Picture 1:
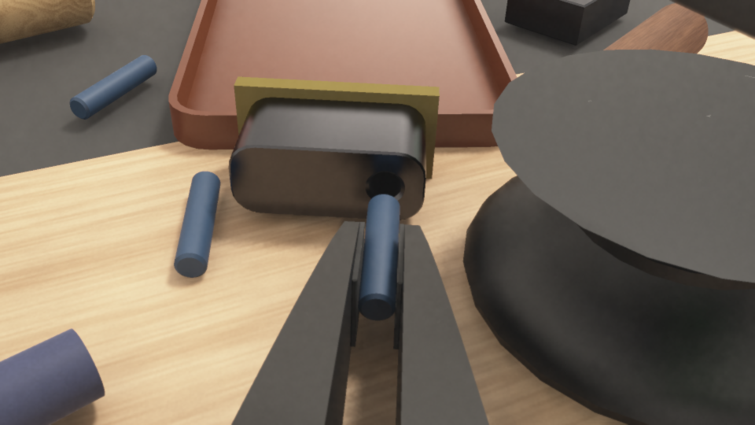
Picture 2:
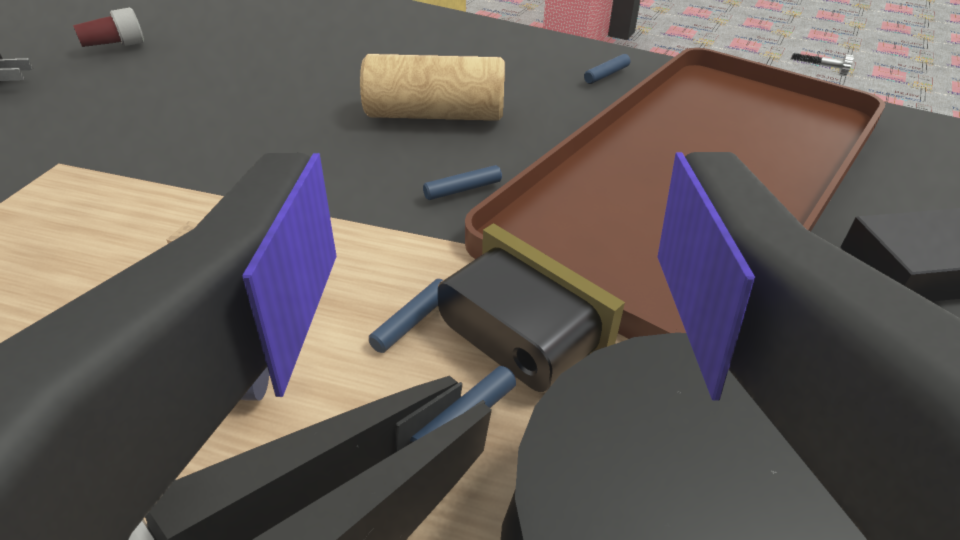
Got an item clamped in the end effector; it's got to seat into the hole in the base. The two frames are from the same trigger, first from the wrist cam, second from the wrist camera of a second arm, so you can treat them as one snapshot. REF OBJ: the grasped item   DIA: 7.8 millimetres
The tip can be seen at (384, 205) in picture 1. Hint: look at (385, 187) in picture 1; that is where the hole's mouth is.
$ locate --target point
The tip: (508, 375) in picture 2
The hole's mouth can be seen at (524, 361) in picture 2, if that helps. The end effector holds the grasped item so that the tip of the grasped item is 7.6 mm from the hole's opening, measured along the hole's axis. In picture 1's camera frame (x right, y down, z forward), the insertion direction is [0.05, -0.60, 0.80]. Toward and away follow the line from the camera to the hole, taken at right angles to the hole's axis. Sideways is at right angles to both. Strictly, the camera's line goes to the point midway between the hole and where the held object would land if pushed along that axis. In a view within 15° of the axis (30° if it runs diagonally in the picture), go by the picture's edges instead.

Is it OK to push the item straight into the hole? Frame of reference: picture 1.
Yes. It's lined up and straight, so slide it straight in.
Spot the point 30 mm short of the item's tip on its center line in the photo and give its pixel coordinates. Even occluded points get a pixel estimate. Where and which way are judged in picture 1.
(378, 290)
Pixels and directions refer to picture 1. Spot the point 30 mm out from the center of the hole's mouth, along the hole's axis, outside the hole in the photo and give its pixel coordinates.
(379, 266)
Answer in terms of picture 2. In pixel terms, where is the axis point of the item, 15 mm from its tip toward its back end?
(472, 405)
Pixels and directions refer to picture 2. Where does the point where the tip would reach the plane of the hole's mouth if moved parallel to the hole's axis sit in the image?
(524, 361)
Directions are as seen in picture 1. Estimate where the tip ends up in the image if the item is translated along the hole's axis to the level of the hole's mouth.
(385, 187)
